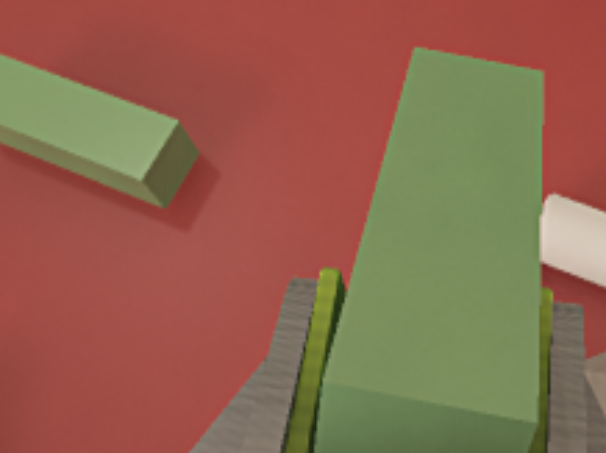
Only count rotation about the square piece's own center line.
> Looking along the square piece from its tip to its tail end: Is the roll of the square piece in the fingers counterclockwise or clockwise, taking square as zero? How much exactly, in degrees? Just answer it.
7.8° counterclockwise
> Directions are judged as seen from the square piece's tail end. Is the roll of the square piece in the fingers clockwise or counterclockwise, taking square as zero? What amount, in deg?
7.8° clockwise
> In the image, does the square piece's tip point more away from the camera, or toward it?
away
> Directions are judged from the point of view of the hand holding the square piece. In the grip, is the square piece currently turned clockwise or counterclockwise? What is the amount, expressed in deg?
7.8° clockwise
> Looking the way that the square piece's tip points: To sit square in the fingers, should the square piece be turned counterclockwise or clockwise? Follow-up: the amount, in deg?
7.8° counterclockwise
